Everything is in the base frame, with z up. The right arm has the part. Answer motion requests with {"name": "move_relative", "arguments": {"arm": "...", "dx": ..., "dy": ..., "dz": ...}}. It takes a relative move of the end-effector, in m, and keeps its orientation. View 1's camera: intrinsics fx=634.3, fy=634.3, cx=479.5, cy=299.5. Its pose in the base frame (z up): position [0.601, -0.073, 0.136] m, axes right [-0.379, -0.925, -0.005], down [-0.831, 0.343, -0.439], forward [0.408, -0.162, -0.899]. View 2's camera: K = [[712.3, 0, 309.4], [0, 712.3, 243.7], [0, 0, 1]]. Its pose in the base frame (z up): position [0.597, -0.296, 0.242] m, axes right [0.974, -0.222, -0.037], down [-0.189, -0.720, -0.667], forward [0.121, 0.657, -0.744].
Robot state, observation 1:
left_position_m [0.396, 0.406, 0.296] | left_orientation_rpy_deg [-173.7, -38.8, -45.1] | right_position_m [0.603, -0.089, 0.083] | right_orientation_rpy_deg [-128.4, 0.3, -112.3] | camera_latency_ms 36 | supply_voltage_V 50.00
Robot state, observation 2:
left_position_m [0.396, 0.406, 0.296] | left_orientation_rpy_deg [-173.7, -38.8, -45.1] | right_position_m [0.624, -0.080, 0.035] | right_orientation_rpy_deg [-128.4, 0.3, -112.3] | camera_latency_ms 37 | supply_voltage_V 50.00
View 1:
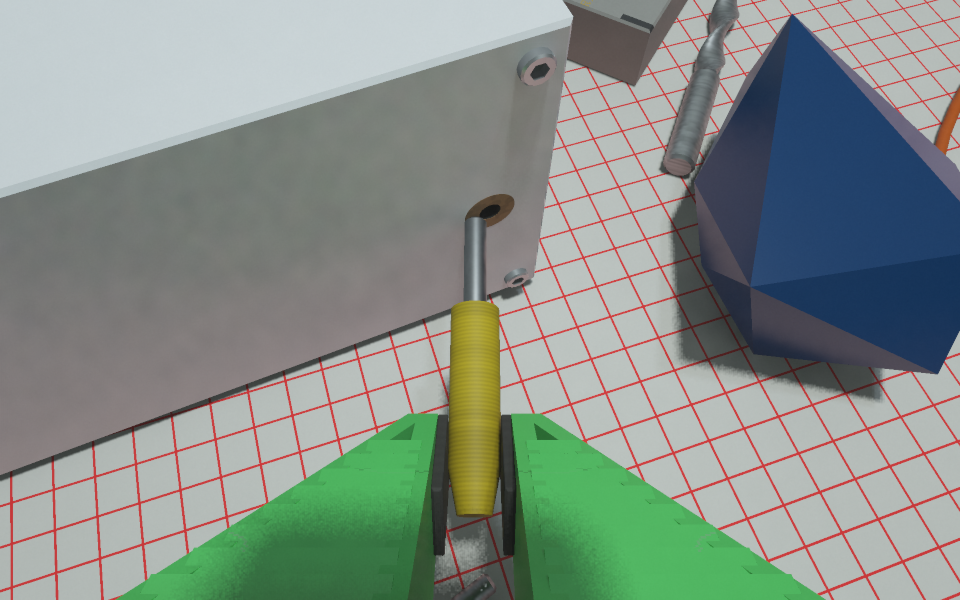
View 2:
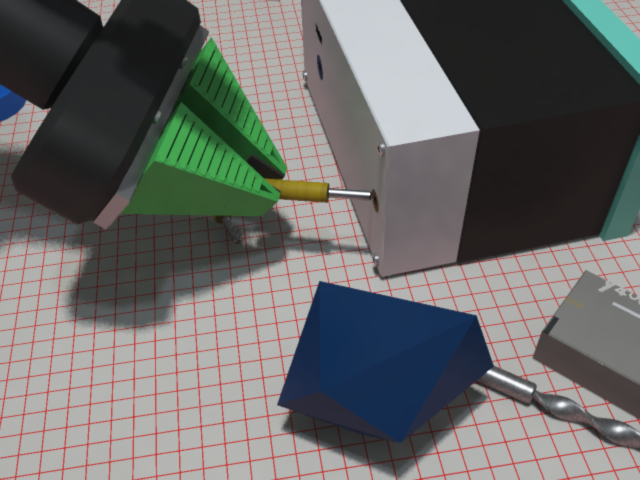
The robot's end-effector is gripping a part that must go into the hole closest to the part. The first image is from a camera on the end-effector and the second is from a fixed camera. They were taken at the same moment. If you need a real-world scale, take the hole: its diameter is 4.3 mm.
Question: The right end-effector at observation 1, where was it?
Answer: [0.603, -0.089, 0.083]
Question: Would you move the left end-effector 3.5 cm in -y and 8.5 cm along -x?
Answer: {"name": "move_relative", "arguments": {"arm": "left", "dx": -0.085, "dy": -0.035, "dz": 0.000}}
